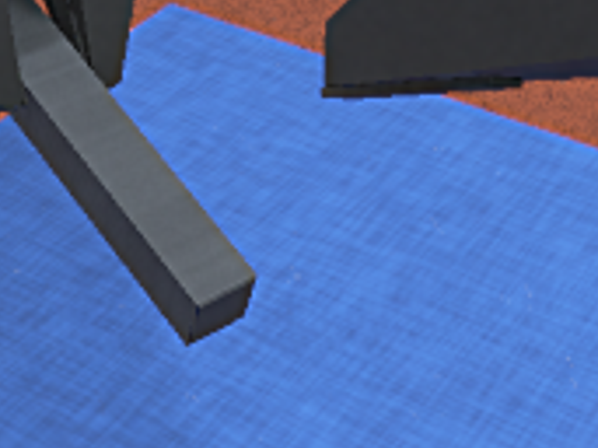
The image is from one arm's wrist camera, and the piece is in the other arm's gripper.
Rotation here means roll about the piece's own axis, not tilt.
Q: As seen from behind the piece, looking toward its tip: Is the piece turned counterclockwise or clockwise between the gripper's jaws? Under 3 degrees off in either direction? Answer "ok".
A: Clockwise
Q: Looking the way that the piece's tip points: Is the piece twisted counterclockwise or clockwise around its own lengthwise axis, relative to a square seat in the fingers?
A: Clockwise
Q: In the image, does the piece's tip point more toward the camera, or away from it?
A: Toward
